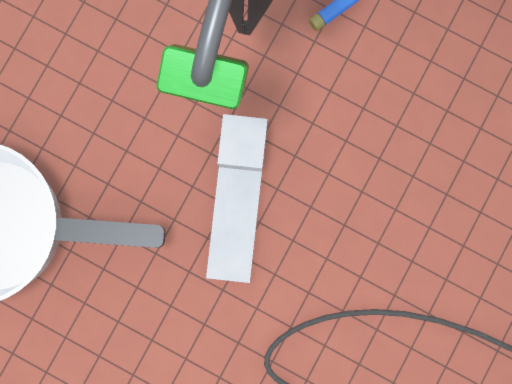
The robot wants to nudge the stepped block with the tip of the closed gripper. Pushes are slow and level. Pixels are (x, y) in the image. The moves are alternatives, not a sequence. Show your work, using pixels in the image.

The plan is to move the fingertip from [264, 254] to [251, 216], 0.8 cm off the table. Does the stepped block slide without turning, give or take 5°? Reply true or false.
Center of mass: [239, 177]
Looking along the push, its line passes 0.2 cm left of the center of mass.
The fingertip meets that side 65° from head-on, so it slides along it, and the force ends up left of the center of mass.
That turns it clockwise.
Answer: false

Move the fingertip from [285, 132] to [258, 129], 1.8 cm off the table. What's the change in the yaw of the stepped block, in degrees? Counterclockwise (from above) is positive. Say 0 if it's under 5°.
Center of mass: [239, 177]
Looking along the push, its line passes 5.1 cm right of the center of mass.
Pushing on the right turns it counterclockwise.
Answer: 10

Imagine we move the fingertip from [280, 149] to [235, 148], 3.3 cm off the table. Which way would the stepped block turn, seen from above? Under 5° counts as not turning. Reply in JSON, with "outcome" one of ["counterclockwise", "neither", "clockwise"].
Center of mass: [239, 177]
Looking along the push, its line passes 2.7 cm right of the center of mass.
Pushing on the right turns it counterclockwise.
Answer: {"outcome": "counterclockwise"}

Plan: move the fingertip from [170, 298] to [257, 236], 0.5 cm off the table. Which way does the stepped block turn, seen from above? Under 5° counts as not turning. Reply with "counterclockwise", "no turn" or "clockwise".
Center of mass: [239, 177]
Looking along the push, its line passes 6.1 cm right of the center of mass.
Pushing on the right turns it counterclockwise.
Answer: counterclockwise

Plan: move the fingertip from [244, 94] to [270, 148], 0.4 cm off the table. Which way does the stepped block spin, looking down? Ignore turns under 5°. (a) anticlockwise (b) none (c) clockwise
Center of mass: [239, 177]
Looking along the push, its line passes 4.3 cm left of the center of mass.
Pushing on the left turns it clockwise.
Answer: c

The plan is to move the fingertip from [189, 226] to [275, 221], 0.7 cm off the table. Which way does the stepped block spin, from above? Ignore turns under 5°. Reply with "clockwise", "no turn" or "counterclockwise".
Center of mass: [239, 177]
Looking along the push, its line passes 4.7 cm right of the center of mass.
Pushing on the right turns it counterclockwise.
Answer: counterclockwise
